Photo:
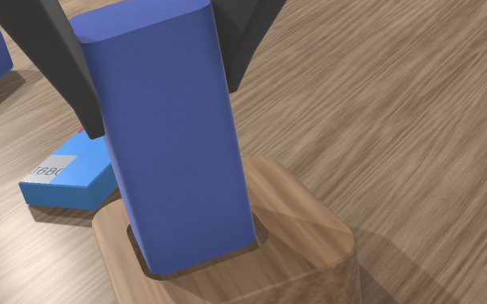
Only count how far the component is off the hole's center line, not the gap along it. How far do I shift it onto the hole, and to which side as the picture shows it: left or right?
0.8 mm to the right
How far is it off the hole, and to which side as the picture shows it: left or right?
0.8 mm to the left
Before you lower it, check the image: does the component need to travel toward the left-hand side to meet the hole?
No
